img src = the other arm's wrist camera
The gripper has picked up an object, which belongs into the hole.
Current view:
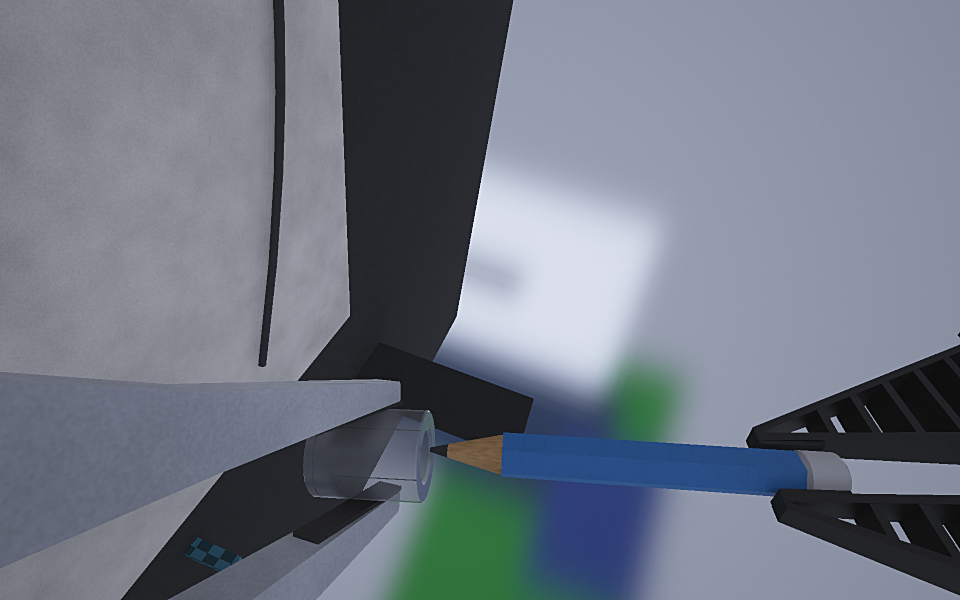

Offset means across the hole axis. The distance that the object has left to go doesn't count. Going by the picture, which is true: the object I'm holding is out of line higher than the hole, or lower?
higher
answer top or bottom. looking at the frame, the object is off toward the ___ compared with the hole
top
